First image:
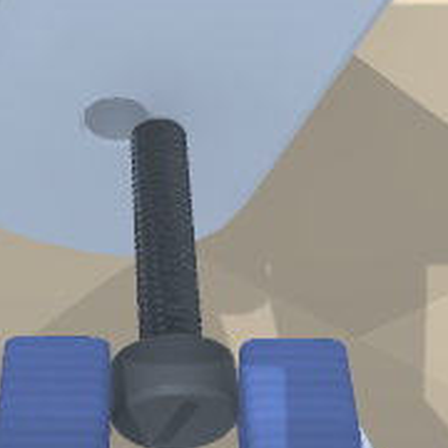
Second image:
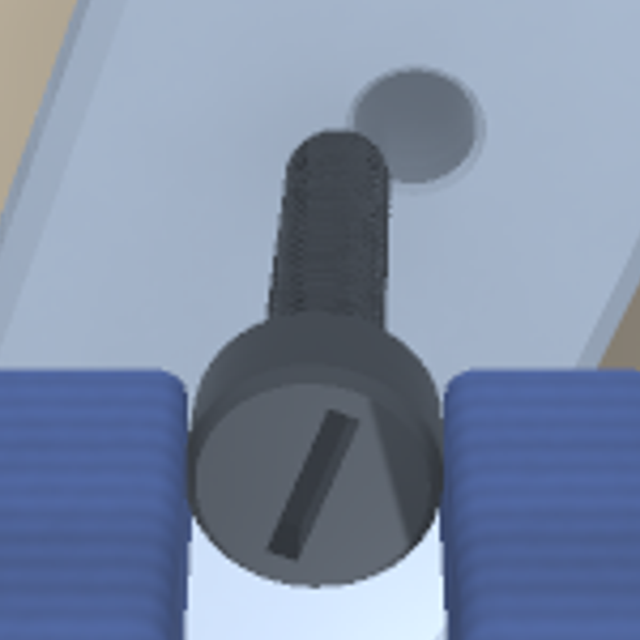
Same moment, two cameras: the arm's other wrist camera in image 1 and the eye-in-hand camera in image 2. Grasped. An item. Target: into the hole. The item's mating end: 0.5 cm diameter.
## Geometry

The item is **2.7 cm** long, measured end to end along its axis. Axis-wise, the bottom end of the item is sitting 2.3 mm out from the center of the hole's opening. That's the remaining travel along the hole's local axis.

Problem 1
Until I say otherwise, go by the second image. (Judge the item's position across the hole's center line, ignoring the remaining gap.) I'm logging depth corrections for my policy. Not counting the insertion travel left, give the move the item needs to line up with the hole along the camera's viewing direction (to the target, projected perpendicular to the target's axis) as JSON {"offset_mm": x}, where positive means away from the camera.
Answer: {"offset_mm": -0.9}

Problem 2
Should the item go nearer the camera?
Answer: Yes

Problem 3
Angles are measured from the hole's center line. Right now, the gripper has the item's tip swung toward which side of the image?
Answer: Right

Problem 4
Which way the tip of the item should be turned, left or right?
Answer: It should be turned to the left.

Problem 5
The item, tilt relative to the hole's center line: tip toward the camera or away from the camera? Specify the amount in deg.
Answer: Away, 1°

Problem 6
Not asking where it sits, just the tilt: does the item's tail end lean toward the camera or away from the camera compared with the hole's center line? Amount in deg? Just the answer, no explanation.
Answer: Toward, 1°

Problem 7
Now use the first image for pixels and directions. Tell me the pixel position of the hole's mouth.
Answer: (116, 122)

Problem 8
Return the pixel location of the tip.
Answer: (158, 134)

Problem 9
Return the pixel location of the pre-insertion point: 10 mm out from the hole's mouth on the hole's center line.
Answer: (114, 213)

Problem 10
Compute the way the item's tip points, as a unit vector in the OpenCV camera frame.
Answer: [-0.03, -0.68, 0.73]

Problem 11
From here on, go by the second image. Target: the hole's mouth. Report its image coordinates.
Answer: (415, 131)

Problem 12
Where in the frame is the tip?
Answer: (338, 174)

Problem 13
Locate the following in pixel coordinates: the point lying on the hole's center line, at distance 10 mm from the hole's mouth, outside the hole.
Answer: (424, 226)

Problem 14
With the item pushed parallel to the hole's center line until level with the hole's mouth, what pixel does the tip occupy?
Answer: (337, 153)

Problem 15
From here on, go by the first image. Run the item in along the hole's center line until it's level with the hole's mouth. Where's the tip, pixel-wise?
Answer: (158, 114)

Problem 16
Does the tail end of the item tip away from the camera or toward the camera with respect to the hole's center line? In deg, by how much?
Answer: Away, 1°

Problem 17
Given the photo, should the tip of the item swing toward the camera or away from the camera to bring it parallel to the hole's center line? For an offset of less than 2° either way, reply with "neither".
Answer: neither
